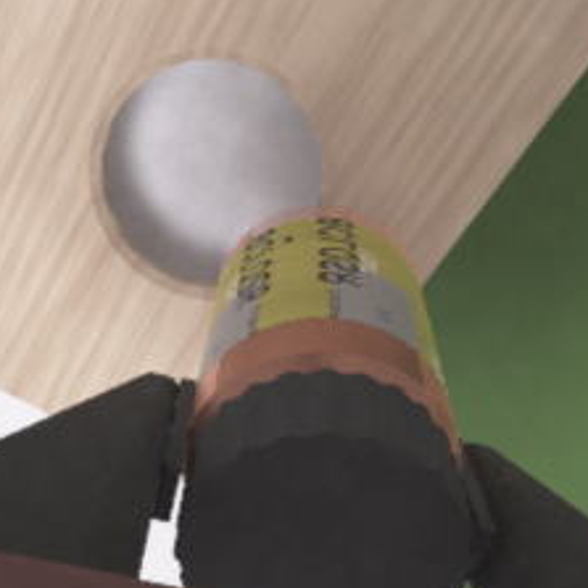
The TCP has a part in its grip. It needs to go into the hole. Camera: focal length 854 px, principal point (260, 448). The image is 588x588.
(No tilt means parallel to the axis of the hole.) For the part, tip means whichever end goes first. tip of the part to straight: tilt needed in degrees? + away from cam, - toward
+3.6°

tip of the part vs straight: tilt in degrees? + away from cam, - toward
-3.6°

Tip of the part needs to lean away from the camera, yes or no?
Yes

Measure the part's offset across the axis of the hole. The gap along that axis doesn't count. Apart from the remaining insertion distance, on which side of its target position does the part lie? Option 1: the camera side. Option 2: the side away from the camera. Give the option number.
2

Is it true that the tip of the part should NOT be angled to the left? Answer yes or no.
no

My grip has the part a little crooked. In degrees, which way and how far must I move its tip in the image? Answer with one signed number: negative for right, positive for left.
2.0°

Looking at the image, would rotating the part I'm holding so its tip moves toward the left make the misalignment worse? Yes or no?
No

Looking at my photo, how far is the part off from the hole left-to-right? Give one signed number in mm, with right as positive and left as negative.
+18 mm

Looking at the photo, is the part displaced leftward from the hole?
No
